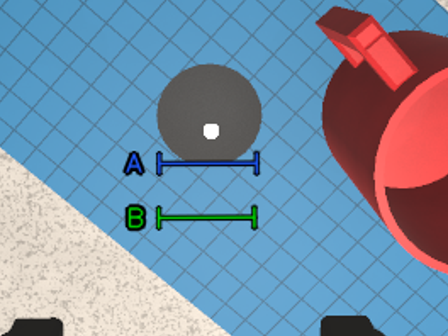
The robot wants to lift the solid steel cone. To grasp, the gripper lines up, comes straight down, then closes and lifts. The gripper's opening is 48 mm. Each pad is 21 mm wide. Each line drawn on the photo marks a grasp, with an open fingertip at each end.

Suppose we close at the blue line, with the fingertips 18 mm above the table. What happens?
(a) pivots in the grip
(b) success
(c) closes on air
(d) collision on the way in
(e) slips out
e
